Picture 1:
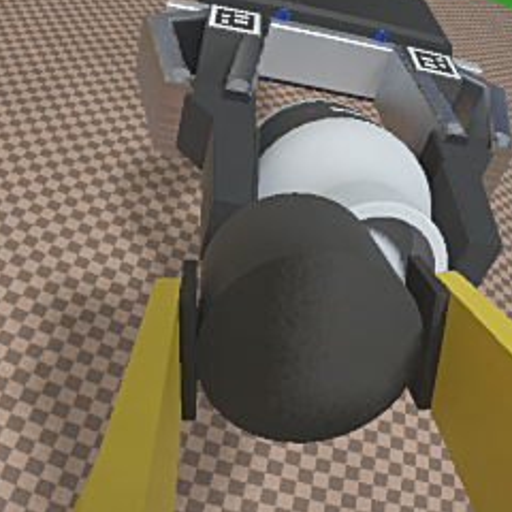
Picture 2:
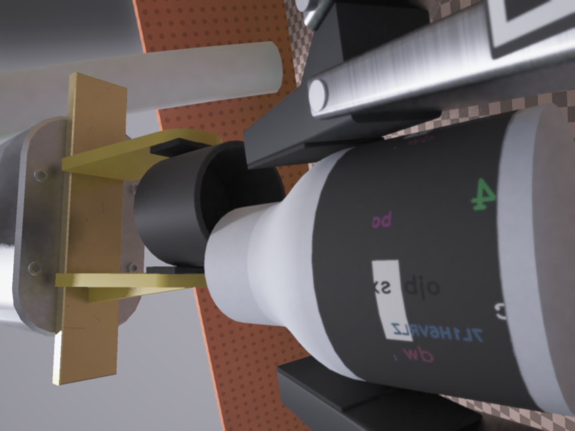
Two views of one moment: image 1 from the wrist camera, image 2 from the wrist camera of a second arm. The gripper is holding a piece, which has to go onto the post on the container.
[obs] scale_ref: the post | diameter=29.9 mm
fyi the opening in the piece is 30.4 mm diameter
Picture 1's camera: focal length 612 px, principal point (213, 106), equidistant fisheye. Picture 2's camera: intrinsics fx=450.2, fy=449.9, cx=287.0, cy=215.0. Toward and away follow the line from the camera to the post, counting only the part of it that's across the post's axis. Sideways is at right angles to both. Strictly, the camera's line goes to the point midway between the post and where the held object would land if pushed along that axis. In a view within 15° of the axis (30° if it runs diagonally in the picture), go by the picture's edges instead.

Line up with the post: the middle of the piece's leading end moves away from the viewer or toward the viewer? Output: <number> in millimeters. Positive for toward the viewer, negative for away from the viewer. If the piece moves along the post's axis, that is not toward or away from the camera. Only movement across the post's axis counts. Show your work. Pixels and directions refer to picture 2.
Picture 2: leading end at (246, 202), post at (248, 264)
Picture 1: leading end at (291, 277), post at (375, 276)
Let g be the gap along the axis, d the offset away from picture 2's camera, and s the offset downward in picture 2
s ≈ -16.2 mm
In picture 2 it looks 0.3 mm out along the axis: 0.69 g - 0.72 d - 0.07 s = 0.3
In picture 1 it looks -7.9 mm out along the axis: 0.48 g + 0.67 d + 0.56 s = -7.9
Solving: g = 0.4 mm, d = 1.5 mm
Final answer: 1.5
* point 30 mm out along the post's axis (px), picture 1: (423, 358)
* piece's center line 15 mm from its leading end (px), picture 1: (301, 315)
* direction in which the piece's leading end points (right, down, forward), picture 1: [0.01, -0.15, 0.99]
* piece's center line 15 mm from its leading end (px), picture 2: (210, 207)
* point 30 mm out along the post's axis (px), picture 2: (180, 266)
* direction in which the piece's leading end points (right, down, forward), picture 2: [0.75, -0.08, -0.66]
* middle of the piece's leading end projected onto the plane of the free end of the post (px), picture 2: (246, 202)
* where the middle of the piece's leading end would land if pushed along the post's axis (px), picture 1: (290, 277)
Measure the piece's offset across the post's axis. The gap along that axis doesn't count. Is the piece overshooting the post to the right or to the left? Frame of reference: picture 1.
left
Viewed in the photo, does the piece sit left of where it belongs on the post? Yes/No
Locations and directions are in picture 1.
Yes
